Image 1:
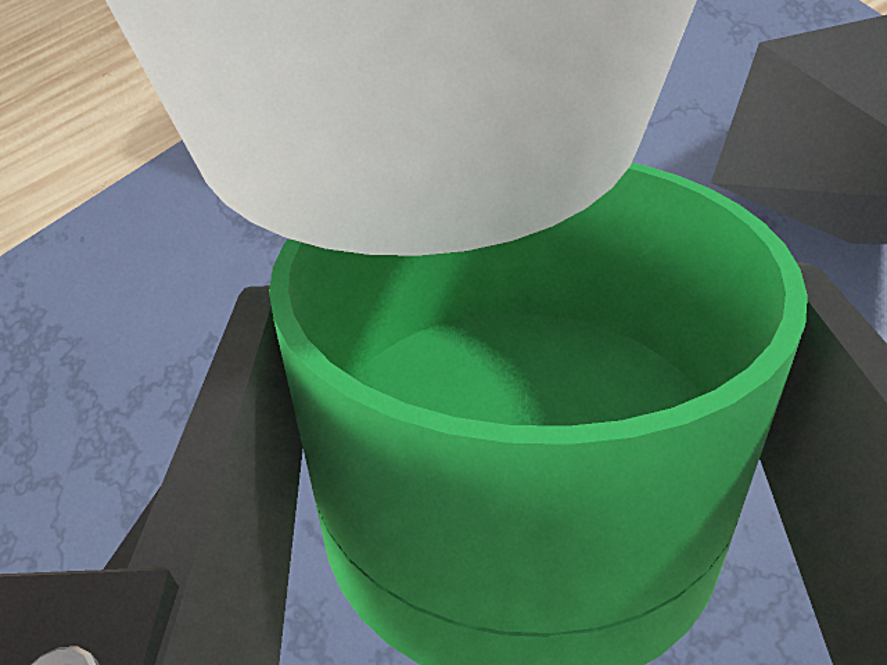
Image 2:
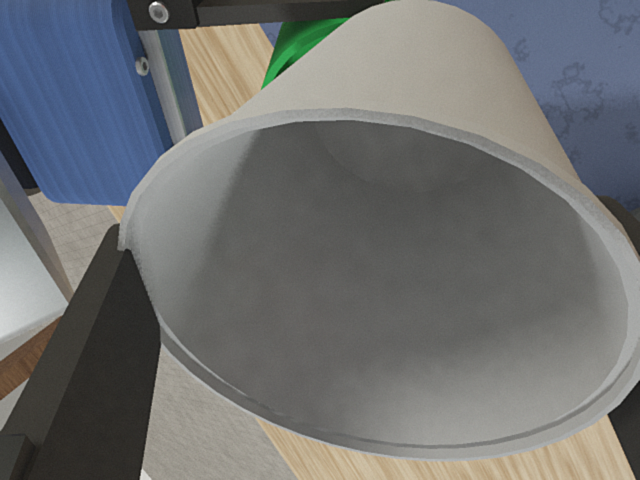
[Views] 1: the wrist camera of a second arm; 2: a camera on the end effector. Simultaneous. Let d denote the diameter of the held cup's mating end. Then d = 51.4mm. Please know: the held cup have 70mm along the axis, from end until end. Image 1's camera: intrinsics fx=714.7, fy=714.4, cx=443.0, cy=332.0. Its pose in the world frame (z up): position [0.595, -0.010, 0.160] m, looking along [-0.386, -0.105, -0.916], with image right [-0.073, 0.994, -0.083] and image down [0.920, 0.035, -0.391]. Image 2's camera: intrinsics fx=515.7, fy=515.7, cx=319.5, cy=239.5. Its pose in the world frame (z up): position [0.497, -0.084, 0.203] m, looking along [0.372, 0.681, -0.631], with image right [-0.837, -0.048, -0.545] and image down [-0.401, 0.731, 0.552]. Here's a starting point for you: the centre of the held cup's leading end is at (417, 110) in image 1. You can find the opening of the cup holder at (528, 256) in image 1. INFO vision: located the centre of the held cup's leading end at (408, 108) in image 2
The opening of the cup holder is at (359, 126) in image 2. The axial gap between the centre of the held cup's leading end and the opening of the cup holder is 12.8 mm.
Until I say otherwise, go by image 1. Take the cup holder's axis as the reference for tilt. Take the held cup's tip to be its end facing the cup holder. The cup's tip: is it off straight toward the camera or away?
Away, by 10°.

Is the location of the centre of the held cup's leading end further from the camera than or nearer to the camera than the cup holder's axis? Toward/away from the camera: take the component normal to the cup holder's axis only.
further

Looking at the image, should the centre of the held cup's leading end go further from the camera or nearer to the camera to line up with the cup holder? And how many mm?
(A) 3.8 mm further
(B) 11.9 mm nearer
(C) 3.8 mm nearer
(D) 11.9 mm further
B
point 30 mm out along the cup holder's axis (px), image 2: (358, 191)
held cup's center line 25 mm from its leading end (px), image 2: (396, 167)
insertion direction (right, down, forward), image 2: [0.06, -0.68, 0.73]
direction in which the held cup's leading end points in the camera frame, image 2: [0.23, -0.67, 0.70]
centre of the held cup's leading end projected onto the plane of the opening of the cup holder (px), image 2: (405, 84)
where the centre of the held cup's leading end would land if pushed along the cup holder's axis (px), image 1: (423, 209)

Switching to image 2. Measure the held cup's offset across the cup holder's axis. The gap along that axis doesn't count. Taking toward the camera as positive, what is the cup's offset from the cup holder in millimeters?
11.4 mm

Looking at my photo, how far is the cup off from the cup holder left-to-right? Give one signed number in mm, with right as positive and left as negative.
+13.0 mm

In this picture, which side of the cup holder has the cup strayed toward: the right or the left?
It has strayed toward the right.
